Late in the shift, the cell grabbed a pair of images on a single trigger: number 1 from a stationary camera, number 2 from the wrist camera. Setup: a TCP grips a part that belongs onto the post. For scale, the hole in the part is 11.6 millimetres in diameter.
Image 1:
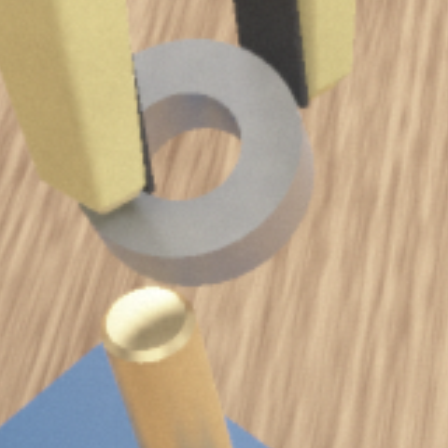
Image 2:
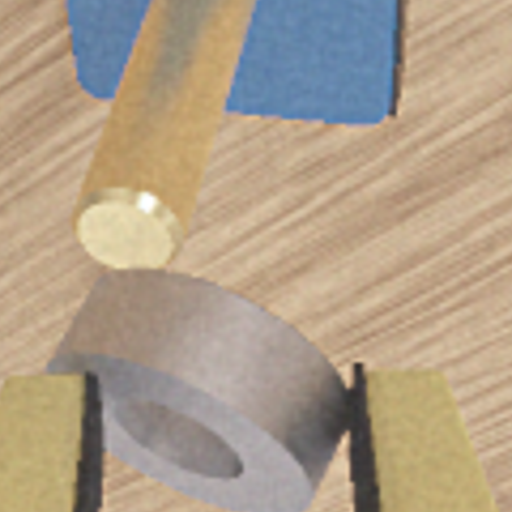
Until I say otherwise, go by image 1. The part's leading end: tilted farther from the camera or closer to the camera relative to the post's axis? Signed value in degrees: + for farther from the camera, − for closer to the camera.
18.3

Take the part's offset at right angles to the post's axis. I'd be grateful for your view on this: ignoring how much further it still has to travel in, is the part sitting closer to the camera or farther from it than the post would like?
farther

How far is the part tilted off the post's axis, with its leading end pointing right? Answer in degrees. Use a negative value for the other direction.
6.4

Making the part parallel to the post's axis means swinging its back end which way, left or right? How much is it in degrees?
6.4° right

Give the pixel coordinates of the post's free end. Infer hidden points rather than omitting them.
[146, 319]

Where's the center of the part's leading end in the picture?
[200, 179]

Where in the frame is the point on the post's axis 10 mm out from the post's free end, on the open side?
[126, 256]

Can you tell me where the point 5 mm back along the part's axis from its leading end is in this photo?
[190, 159]

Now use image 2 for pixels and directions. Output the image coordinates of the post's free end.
[125, 237]

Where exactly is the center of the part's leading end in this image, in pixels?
[221, 354]

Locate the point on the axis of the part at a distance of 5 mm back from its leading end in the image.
[194, 405]

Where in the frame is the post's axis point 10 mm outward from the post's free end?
[96, 322]

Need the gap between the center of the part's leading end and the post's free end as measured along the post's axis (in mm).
11.8

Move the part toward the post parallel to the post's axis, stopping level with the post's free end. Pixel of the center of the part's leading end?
[248, 250]

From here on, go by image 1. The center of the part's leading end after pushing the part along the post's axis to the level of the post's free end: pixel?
[219, 255]
